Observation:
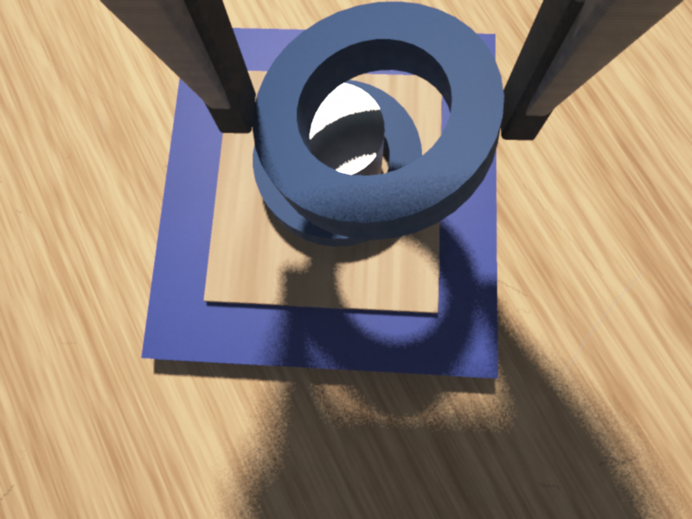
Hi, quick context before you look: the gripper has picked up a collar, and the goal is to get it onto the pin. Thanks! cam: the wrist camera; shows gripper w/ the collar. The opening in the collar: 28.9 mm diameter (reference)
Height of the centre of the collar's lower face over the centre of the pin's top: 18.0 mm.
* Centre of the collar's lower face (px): (378, 131)
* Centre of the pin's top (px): (333, 129)
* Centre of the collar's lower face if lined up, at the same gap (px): (327, 89)
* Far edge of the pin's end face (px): (330, 82)
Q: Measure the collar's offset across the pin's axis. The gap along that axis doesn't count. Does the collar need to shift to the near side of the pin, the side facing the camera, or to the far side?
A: far
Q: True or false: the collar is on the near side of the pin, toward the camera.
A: True
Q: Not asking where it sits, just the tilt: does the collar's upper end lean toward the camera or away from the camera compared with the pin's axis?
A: Away
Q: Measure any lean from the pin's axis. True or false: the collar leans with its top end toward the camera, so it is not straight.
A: False
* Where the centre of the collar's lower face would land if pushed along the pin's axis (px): (377, 165)
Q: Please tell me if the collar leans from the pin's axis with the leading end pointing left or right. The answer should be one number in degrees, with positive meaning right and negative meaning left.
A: 9
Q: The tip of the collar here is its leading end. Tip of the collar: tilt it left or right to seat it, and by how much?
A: Left by 9°
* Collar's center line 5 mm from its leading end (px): (375, 117)
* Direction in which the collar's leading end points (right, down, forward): [0.20, 0.29, 0.94]
